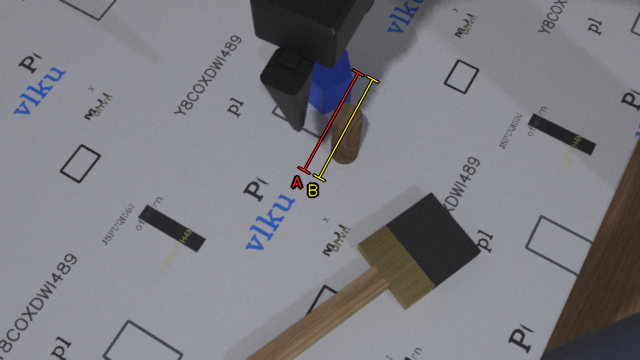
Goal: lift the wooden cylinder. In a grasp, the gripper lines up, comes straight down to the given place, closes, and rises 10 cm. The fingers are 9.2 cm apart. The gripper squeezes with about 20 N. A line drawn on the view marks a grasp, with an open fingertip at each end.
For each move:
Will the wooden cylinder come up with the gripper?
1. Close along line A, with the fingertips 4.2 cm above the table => No
